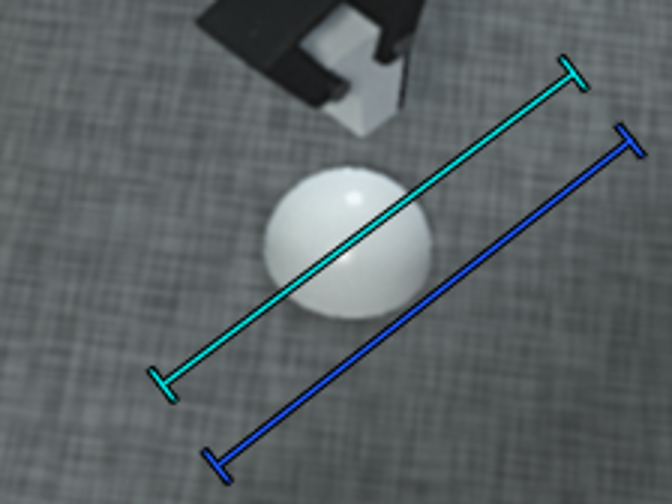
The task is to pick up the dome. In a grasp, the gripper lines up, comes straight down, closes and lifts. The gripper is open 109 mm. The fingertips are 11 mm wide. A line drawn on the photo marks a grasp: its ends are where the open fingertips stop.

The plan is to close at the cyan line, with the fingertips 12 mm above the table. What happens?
It slips out of the fingers as they lift.
